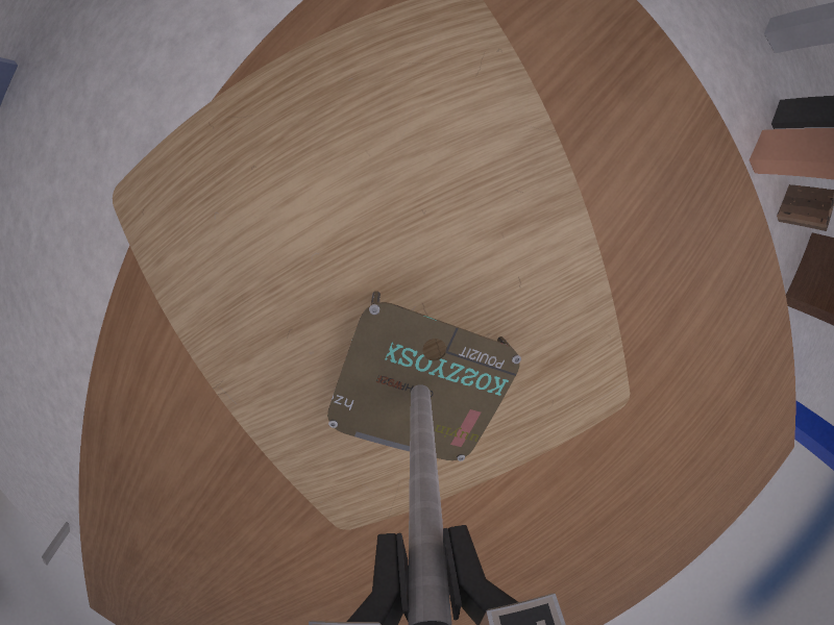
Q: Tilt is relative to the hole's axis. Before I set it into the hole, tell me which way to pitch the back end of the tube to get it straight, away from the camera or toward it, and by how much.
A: Away from the camera by 4°
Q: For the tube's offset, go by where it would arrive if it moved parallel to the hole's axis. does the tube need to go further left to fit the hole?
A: no
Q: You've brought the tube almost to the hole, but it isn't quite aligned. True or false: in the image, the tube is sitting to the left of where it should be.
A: True
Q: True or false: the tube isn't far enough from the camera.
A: False
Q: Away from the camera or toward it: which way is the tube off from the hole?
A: away
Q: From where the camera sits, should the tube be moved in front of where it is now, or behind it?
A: in front
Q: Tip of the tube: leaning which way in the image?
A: Right
